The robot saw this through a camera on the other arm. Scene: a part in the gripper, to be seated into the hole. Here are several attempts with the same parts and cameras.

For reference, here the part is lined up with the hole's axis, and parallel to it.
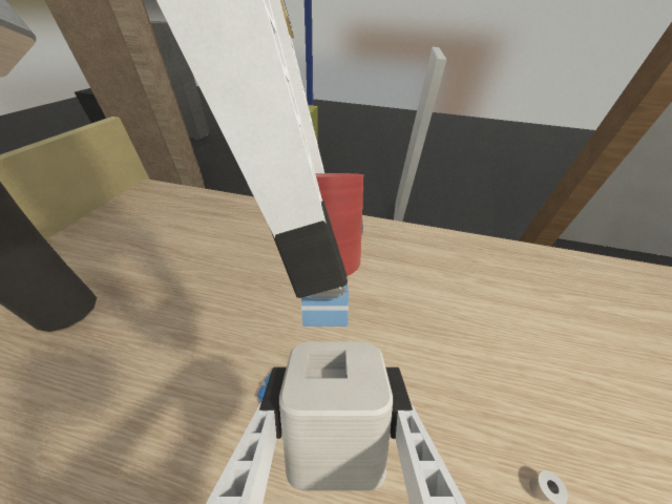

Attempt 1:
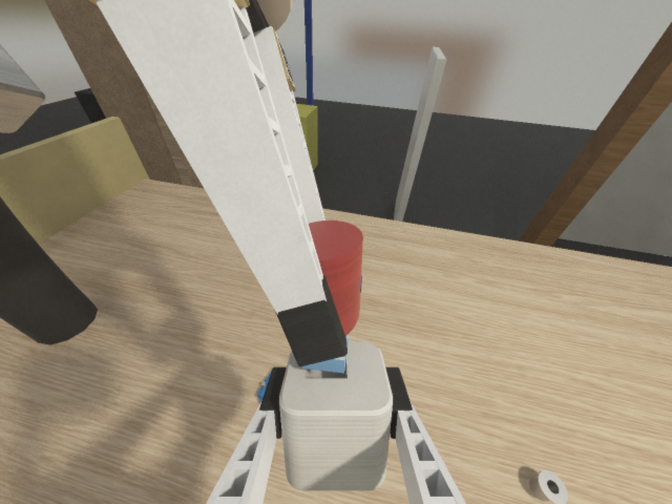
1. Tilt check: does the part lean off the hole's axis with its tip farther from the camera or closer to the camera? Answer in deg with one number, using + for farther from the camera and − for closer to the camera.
5
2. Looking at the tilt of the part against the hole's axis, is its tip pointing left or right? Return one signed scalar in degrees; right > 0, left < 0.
0
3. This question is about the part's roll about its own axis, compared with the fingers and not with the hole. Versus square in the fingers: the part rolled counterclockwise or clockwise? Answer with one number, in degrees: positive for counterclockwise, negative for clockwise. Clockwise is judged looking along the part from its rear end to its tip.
-8
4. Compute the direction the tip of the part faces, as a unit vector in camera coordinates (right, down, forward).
[0.00, 0.91, 0.40]

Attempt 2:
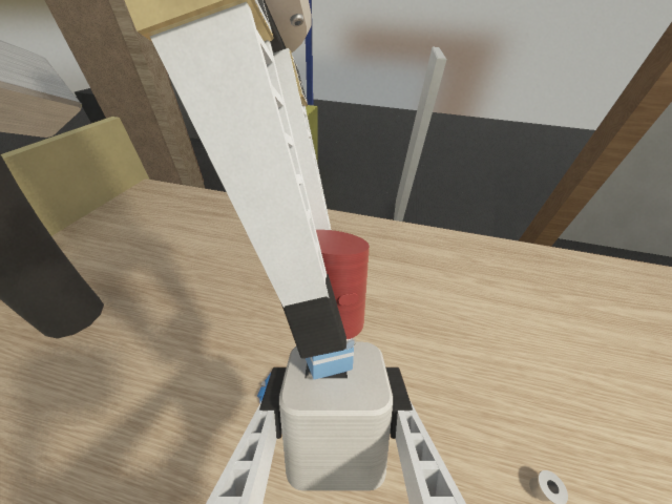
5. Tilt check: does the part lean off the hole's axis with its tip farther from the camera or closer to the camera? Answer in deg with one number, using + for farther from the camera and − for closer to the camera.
-2
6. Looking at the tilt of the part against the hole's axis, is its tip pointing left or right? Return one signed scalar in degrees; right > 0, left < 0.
-2
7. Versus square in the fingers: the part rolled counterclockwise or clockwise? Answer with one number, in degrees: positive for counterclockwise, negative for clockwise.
23
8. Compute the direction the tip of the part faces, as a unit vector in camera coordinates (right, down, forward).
[-0.03, 0.96, 0.28]

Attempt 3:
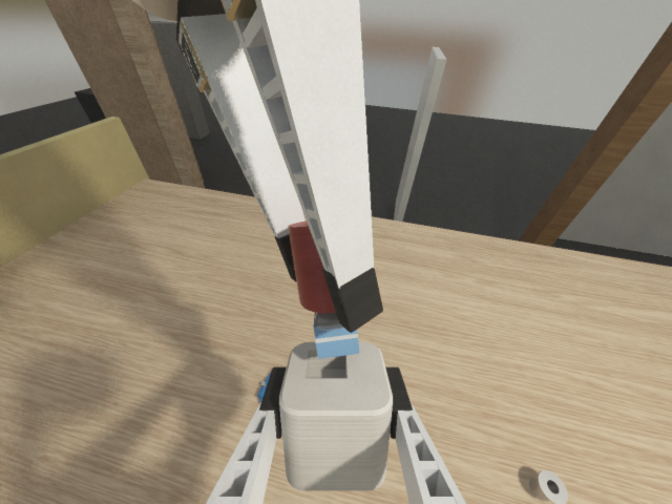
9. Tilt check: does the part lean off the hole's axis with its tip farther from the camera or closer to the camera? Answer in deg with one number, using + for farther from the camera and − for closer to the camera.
-8
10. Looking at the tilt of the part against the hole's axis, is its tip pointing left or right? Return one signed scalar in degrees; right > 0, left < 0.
7
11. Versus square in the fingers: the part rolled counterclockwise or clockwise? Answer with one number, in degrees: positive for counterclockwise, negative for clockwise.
-28
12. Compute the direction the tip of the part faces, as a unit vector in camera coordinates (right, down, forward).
[0.12, 0.98, 0.19]

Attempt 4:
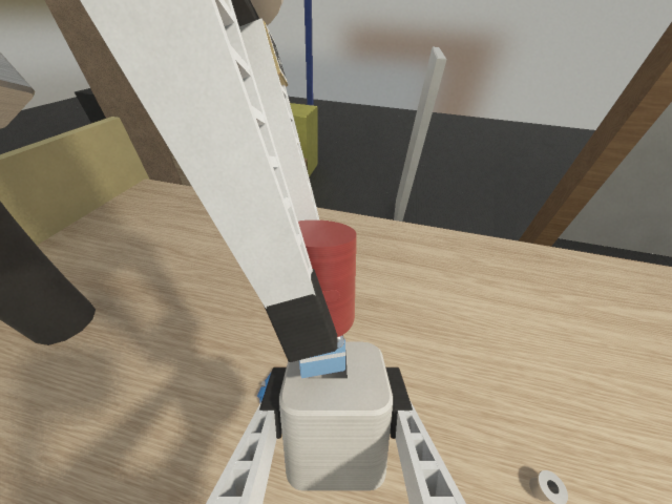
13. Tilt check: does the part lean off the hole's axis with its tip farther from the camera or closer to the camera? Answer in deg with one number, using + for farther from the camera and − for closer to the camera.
0
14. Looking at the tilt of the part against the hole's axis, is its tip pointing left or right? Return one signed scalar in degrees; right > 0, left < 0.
0
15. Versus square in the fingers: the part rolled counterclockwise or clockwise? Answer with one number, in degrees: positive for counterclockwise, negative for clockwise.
13
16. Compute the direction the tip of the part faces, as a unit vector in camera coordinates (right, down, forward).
[0.00, 0.95, 0.32]

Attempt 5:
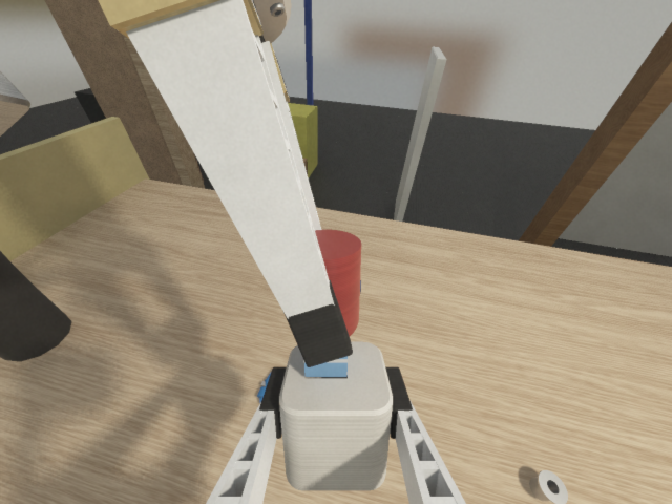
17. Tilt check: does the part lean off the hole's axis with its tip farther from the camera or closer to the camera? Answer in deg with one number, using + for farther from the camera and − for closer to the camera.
0
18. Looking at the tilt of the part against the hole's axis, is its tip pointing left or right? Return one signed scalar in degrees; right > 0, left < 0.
0
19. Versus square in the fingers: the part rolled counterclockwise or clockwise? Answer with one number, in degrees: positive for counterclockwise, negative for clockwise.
-4
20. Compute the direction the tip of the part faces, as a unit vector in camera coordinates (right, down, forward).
[0.00, 0.95, 0.32]

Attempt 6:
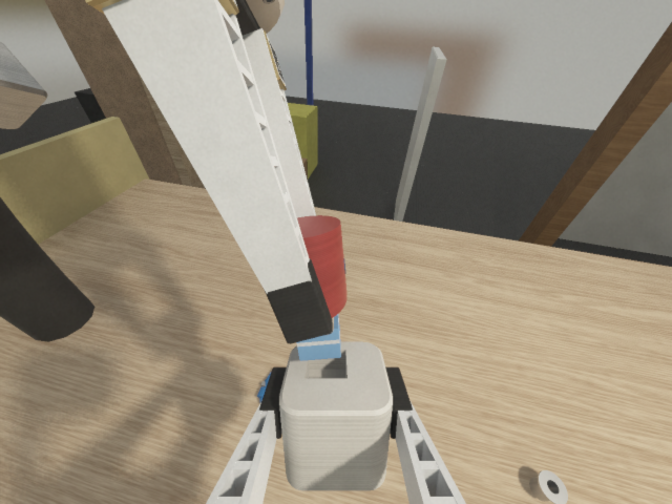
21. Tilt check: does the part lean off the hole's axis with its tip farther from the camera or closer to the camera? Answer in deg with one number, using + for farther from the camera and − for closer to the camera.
-1
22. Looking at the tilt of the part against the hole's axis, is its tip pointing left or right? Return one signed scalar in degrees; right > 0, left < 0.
5
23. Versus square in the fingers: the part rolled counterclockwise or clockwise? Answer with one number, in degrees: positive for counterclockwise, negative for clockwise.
0
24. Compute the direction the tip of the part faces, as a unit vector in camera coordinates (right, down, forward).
[0.09, 0.95, 0.31]

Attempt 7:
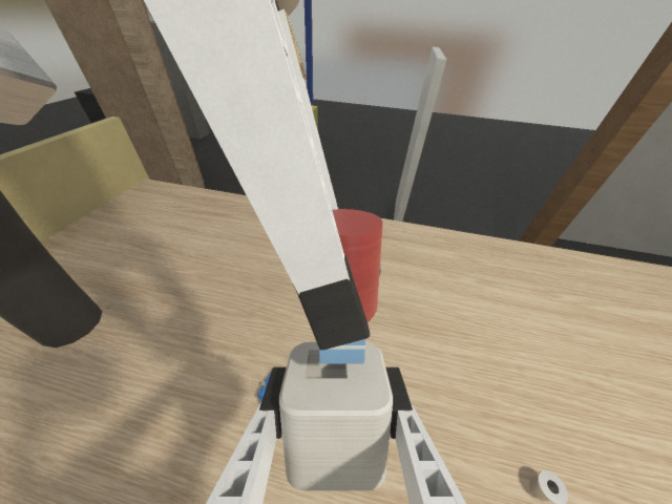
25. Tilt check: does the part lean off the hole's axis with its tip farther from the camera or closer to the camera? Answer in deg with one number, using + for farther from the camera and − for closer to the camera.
1
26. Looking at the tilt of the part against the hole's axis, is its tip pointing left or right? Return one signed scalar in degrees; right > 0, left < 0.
0
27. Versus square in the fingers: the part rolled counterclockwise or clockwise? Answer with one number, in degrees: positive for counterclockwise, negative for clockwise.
0
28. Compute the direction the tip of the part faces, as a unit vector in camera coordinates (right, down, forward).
[0.00, 0.94, 0.34]
